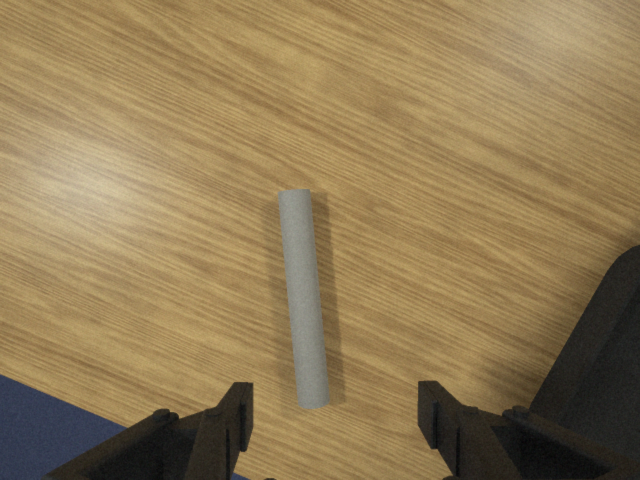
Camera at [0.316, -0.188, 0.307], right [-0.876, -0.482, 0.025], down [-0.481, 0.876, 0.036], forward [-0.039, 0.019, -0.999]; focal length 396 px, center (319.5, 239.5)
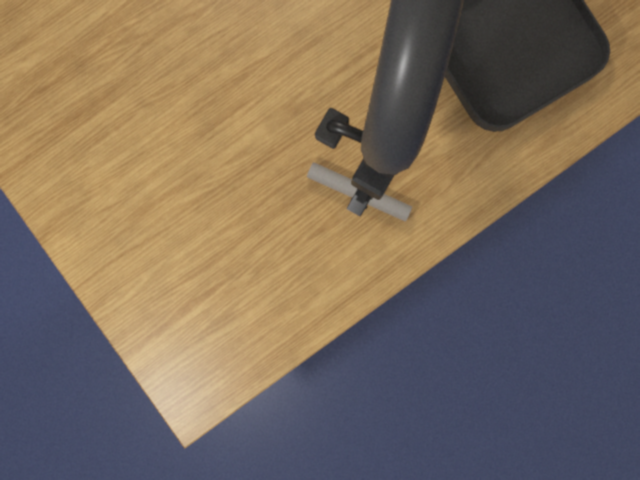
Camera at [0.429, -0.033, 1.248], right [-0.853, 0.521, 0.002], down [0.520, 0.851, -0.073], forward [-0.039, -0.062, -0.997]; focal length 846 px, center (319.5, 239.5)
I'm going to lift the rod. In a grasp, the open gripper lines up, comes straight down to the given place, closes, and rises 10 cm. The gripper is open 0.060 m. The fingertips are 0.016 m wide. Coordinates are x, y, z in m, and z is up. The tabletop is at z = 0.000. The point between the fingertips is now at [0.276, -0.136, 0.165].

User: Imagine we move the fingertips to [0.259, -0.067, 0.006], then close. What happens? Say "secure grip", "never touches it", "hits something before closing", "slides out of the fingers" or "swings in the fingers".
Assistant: secure grip
